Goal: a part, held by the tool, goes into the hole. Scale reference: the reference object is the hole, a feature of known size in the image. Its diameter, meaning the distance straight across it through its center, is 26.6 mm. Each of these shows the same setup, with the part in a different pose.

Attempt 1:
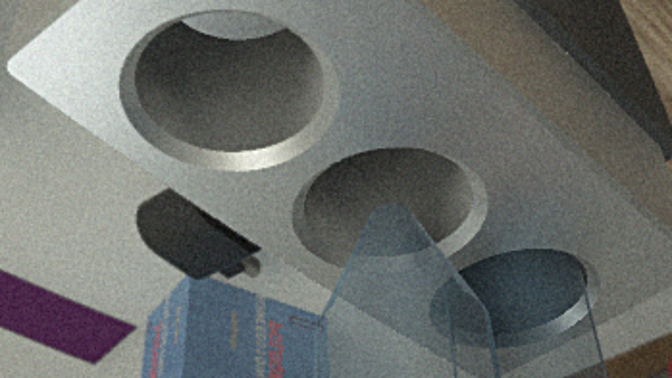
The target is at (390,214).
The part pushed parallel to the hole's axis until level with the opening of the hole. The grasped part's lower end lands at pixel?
(390,213)

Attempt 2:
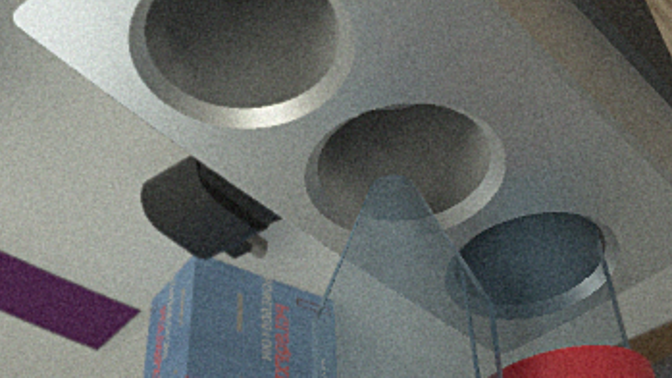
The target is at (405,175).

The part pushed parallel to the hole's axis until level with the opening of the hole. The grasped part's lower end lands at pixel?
(390,174)

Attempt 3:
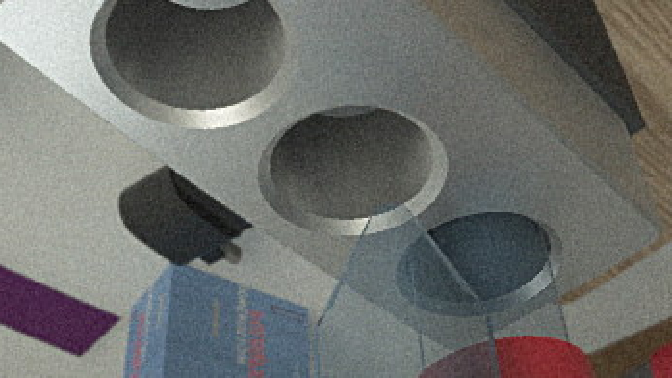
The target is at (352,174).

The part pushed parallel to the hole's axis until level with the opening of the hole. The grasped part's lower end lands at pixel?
(385,175)

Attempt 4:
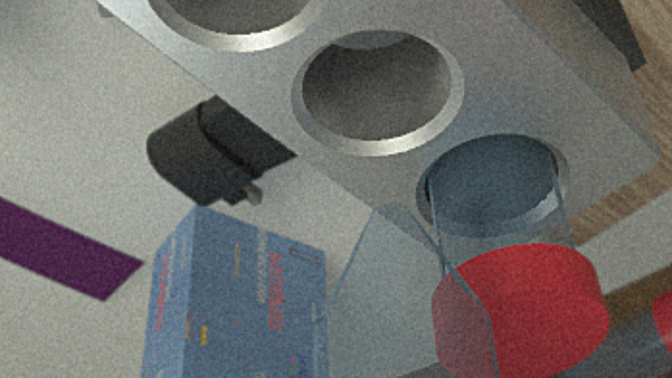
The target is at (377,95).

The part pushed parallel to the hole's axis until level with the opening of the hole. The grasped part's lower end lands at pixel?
(377,95)

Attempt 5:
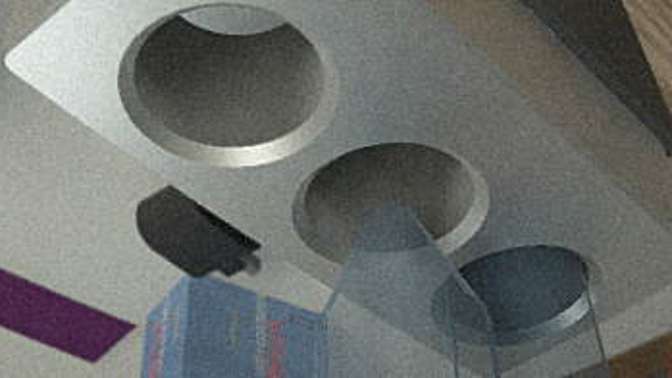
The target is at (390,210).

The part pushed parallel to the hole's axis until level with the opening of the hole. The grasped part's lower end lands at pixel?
(390,213)

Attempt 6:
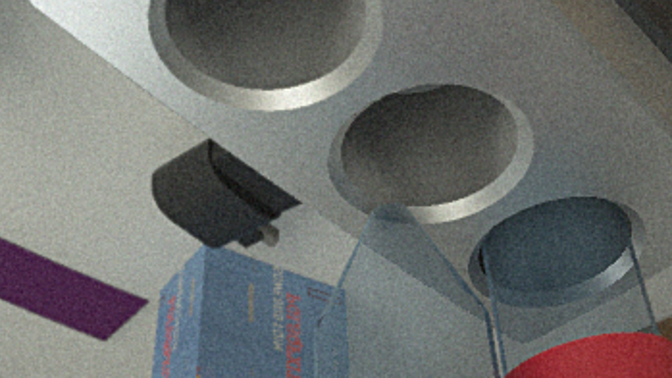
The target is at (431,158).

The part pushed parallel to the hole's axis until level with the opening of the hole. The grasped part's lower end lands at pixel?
(390,215)
